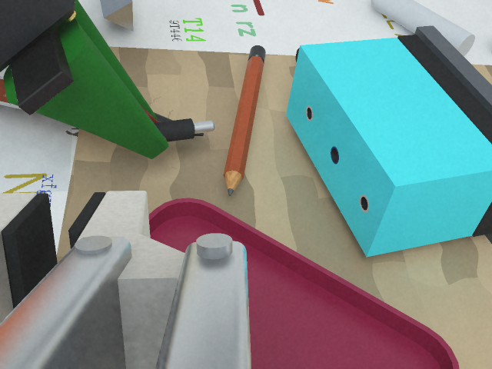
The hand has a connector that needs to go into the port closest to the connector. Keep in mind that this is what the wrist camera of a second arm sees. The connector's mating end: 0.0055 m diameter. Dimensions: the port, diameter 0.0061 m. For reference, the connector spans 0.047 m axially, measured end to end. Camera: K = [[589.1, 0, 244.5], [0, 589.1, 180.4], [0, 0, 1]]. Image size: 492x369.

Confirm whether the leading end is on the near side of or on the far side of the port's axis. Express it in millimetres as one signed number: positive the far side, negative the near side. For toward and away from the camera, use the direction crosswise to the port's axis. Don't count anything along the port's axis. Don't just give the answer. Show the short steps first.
Leading end at (213, 125), port at (309, 113)
Gap along the axis ≈ 50.6 mm
Pushed straight in, it lands at (307, 114)
Its miss has a component of 2.3 px to the far side
Scale that way ≈ 0.79 px/mm
Offset = 2.3 / 0.79 = 2.9 mm
=> 2.9
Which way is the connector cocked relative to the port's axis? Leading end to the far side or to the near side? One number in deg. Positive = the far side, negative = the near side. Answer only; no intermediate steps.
0
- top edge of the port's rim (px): (308, 107)
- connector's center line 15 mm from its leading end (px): (184, 129)
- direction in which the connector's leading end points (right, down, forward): [0.94, -0.15, 0.29]
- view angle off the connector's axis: 75°
